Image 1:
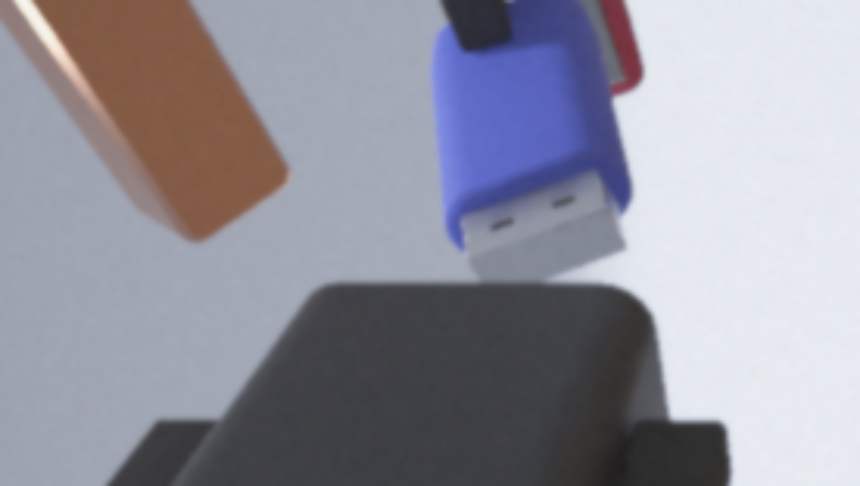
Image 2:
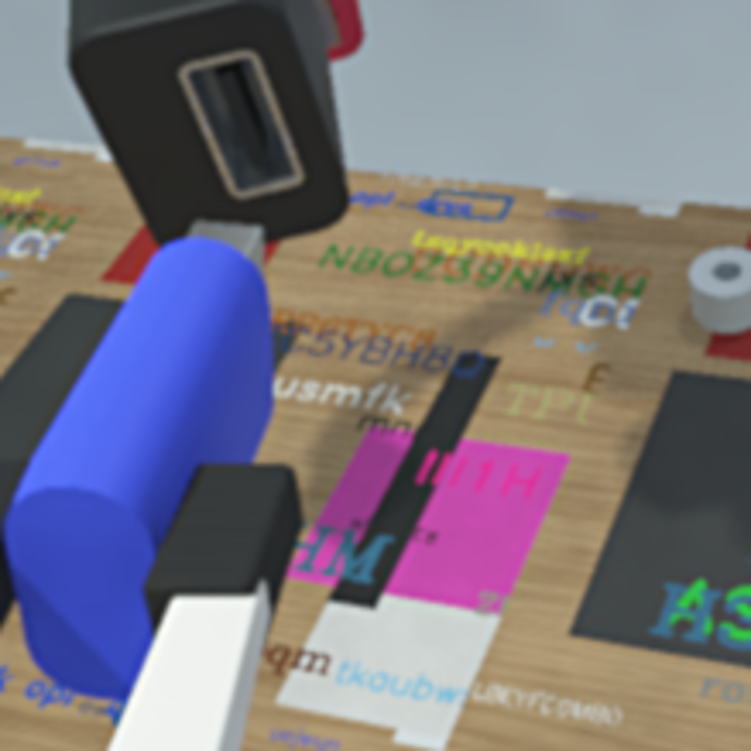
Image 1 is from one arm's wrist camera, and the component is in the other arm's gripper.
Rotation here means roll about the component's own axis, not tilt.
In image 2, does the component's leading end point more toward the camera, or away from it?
away
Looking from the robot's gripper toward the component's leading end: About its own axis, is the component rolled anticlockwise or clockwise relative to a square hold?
clockwise
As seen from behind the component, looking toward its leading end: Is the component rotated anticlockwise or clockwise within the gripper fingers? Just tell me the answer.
clockwise
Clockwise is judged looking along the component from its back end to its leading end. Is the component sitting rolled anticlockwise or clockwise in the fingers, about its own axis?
clockwise
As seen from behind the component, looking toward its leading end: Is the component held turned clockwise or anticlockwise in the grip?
clockwise
